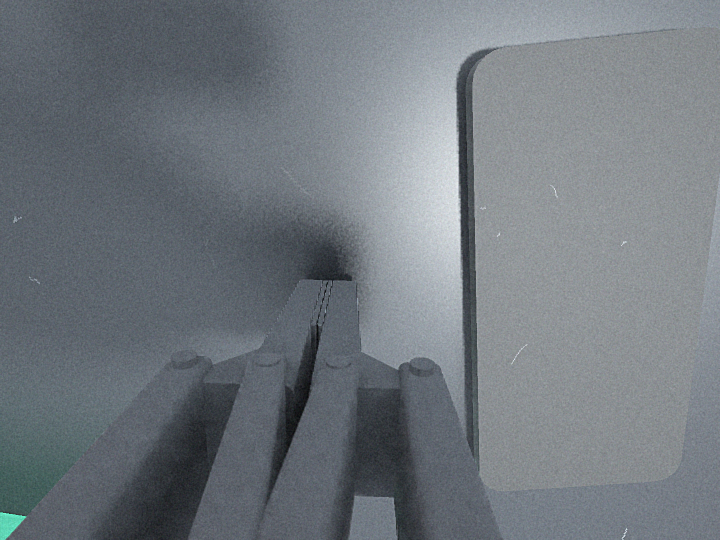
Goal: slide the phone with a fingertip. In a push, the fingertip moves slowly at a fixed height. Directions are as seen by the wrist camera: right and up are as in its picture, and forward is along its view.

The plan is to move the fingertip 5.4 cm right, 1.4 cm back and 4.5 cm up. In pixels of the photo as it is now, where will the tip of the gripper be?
(518, 157)

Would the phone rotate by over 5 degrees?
Yes

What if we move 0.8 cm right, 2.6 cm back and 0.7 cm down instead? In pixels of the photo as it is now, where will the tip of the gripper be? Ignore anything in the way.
(352, 354)

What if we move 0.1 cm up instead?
(327, 311)
